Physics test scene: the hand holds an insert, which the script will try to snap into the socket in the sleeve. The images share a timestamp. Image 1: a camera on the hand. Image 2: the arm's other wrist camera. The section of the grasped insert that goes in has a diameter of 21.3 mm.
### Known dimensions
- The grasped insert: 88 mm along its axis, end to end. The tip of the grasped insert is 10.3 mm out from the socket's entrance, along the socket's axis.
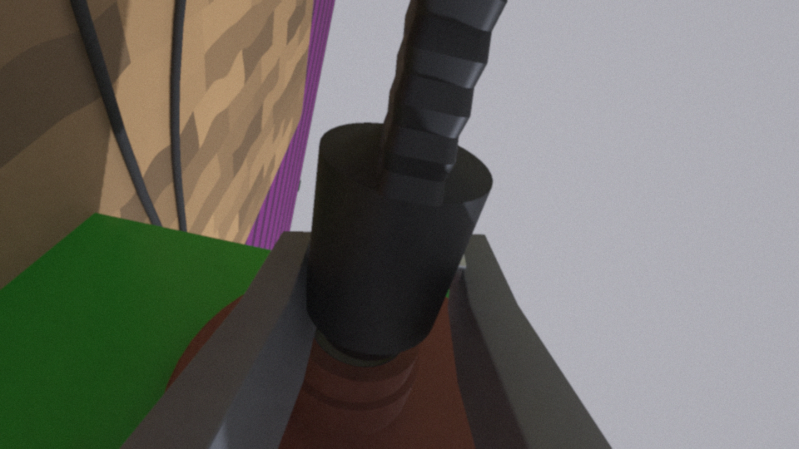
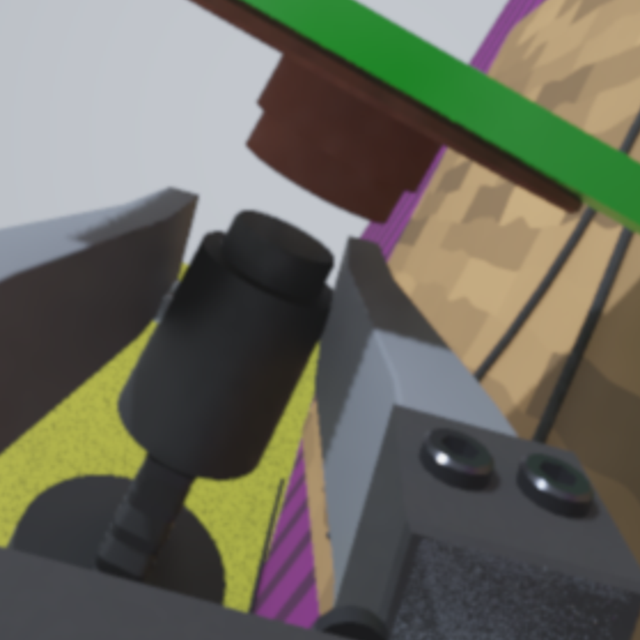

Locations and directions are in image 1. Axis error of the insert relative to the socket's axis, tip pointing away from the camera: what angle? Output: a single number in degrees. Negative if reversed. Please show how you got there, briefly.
If it were straight, the insert would be seen about 44° from end-on
It's seen about 44° from end-on
Its tail end leans 44 - 44 = 0°
=> 0
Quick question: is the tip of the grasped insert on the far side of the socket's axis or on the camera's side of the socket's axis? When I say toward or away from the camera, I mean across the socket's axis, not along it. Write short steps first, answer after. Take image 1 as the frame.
Image 1: tip at [366, 323], socket at [359, 326]
Image 2: tip at [287, 235], socket at [316, 181]
Let g be the gap along the axis, d the offset away from image 1's camera, and s the offset to the right in image 1
s ≈ 1.2 mm
In image 1 it looks 0.9 mm out along the axis: 0.69 g + 0.72 d - 0.01 s = 0.9
In image 2 it looks 11.6 mm out along the axis: 0.99 g - 0.15 d + 0.03 s = 11.6
Solving: g = 10.4 mm, d = -8.7 mm
=> Camera's side
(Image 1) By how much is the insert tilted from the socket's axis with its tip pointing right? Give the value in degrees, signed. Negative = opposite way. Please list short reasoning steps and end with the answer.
Tip at [366, 323]
50 mm back along its center line: [419, 110]
If it were straight, that would be at [432, 113]
The difference has a component of 13.2 px left
At about 6.15 px/mm, that's 13.2 / 6.15 = 2.1 mm
Its tail end leans asin(2.1 / 50) = 2° that way, so its tip points right
=> 2
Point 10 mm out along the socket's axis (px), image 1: [368, 298]
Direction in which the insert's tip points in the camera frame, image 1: [-0.22, 0.82, 0.53]
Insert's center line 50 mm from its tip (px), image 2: [173, 460]
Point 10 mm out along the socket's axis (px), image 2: [292, 223]
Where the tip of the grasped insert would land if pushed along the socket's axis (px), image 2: [314, 188]
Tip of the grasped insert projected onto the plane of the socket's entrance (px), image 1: [356, 353]
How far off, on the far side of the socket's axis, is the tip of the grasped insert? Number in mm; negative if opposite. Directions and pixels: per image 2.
-8.7
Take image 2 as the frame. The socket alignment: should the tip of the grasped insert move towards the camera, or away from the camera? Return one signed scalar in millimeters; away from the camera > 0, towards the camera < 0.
8.7
